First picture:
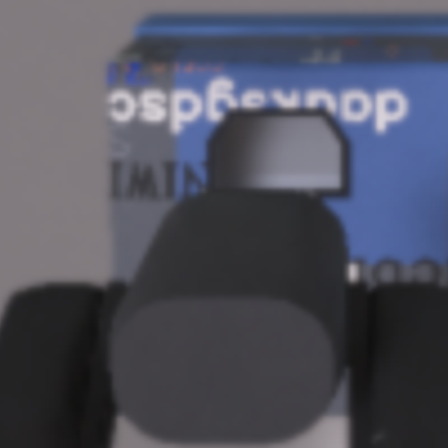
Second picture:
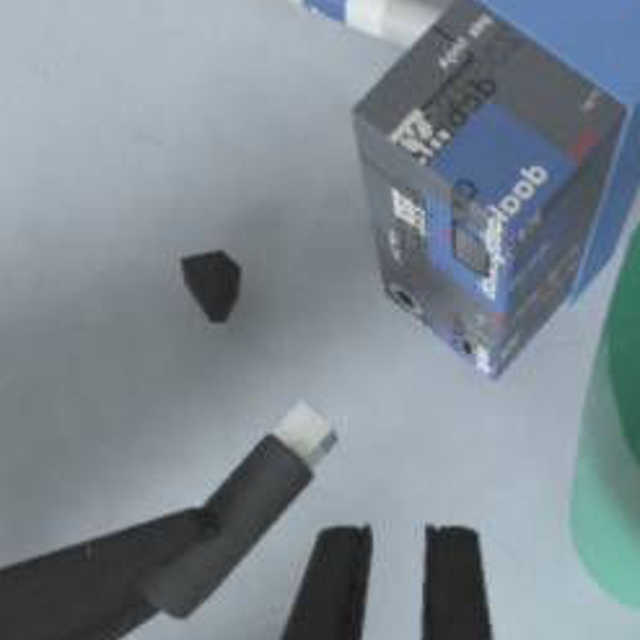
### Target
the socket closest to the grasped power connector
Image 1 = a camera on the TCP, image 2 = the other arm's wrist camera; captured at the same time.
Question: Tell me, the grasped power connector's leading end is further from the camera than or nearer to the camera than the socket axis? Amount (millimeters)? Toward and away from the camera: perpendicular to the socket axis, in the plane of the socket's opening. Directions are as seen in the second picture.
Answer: 0.1 mm nearer

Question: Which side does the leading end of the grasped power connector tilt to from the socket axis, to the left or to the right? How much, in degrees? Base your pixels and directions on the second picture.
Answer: 0°

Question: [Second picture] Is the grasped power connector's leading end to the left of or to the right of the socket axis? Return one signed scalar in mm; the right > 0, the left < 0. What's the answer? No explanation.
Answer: 0.1
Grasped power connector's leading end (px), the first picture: x=257, y=233
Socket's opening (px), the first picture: x=278, y=153
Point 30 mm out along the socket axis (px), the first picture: x=265, y=204
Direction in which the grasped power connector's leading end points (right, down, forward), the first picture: [0.00, -0.17, 0.99]
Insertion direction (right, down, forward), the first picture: [0.00, -0.17, 0.99]
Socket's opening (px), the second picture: x=471, y=252
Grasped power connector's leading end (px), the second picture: x=322, y=420
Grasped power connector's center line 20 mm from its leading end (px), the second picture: x=250, y=501
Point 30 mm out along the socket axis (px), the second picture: x=371, y=364
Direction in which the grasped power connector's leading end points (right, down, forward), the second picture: [0.64, -0.75, 0.16]
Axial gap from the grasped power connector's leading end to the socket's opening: 44.2 mm
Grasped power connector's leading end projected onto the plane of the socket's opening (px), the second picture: x=471, y=252
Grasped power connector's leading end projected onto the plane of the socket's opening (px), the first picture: x=277, y=151
